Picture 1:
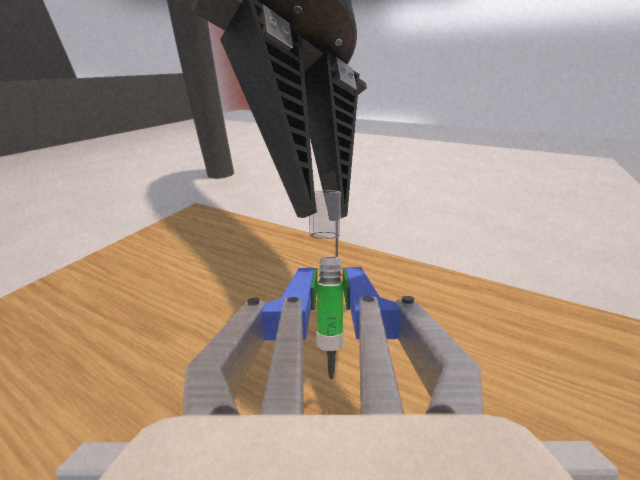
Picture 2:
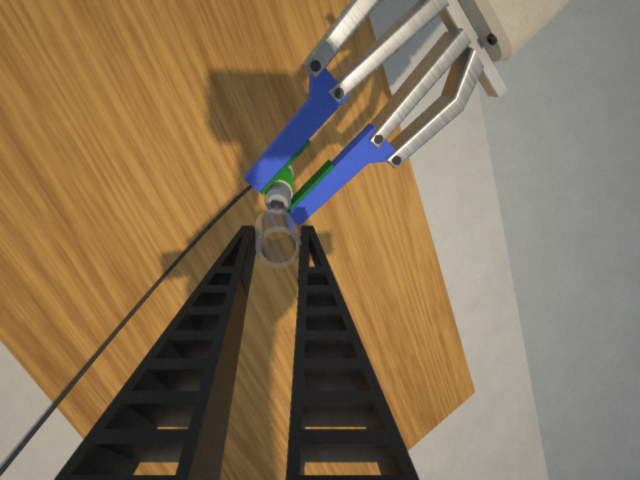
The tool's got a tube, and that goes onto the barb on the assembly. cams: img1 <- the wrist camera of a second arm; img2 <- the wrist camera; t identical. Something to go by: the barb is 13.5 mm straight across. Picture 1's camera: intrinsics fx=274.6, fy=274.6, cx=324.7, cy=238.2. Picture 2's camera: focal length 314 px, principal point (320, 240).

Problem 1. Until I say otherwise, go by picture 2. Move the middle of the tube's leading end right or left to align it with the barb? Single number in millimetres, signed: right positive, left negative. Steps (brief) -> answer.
Leading end at (274, 226), barb at (277, 204)
Gap along the axis ≈ 12.8 mm
Pushed straight on, it lands at (276, 214)
Its miss has a component of 0.1 px left
Scale that way ≈ 2.01 px/mm
Offset = 0.1 / 2.01 = 0.0 mm
=> 0.0
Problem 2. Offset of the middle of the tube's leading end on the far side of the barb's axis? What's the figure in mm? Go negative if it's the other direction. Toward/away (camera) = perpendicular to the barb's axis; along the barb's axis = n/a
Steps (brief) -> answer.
Picture 2: leading end at (274, 226), barb at (277, 204)
Picture 1: leading end at (324, 235), barb at (330, 257)
Let g be the gap along the axis, d the offset away from picture 2's camera, and s the offset to the right in picture 2
s ≈ 0.0 mm
In picture 2 it looks 10.4 mm out along the axis: 0.4 g + 0.92 d = 10.4
In picture 1 it looks 13.3 mm out along the axis: 0.99 g + 0.12 d - 0.09 s = 13.3
Solving: g = 12.7 mm, d = 5.8 mm
=> 5.8
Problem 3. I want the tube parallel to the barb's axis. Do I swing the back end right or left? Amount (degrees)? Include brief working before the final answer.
Leading end at (274, 226)
20 mm back along its center line: (277, 242)
If it were straight, that would be at (272, 248)
The difference has a component of 4.9 px right
At about 2.42 px/mm, that's 4.9 / 2.42 = 2.0 mm
Its back end leans asin(2.0 / 20) = 6° that way, so its leading end points left
=> 6° left
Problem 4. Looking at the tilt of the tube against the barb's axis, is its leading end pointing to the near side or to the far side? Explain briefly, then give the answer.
Leading end at (274, 226)
20 mm back along its center line: (277, 242)
If it were straight, that would be at (272, 248)
The difference has a component of 5.9 px to the near side
At about 2.06 px/mm, that's 5.9 / 2.06 = 2.9 mm
Its back end leans asin(2.9 / 20) = 8° that way, so its leading end points to the far side
=> Far side
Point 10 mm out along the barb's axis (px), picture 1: (330, 240)
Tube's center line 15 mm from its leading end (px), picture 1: (324, 210)
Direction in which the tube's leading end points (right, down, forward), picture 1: [0.00, 0.97, 0.25]
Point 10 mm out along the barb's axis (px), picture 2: (276, 212)
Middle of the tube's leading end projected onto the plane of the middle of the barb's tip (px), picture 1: (324, 256)
